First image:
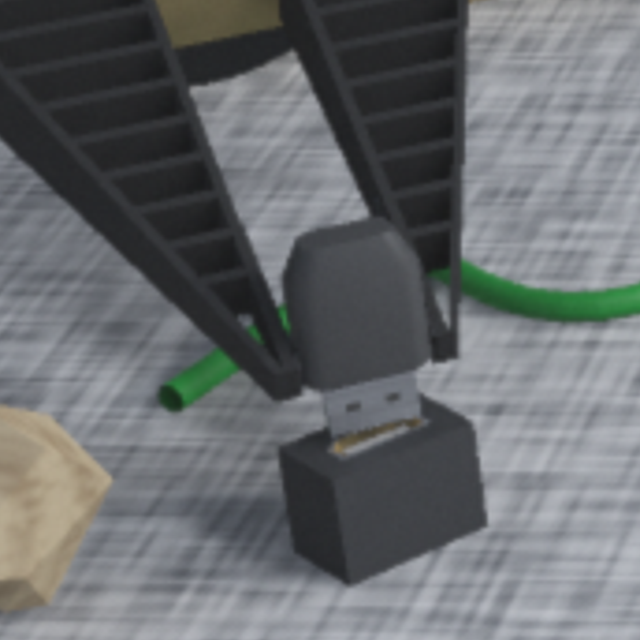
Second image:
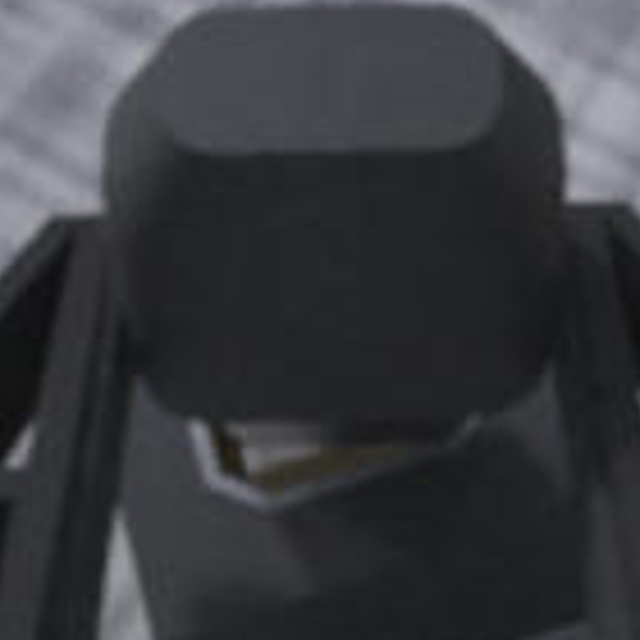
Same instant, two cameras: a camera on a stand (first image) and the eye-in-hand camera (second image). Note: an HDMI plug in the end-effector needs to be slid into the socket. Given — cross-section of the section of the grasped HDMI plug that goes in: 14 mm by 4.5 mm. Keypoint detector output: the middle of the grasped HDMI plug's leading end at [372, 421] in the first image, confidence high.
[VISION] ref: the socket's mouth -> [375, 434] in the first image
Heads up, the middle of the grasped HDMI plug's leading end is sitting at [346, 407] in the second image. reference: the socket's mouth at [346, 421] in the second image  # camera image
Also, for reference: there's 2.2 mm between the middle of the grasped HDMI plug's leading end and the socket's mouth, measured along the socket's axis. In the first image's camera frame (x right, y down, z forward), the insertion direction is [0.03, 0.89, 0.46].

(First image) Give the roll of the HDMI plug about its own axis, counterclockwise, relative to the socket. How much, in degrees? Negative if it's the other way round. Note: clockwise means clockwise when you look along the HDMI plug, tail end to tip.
-17.2
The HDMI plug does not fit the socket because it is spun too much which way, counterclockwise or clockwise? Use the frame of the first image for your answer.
clockwise
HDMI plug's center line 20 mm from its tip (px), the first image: [354, 303]
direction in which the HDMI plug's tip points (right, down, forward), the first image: [0.03, 0.89, 0.46]
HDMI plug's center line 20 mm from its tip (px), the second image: [336, 215]
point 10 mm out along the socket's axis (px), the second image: [342, 335]
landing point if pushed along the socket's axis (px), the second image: [347, 425]
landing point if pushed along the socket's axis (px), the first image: [374, 433]
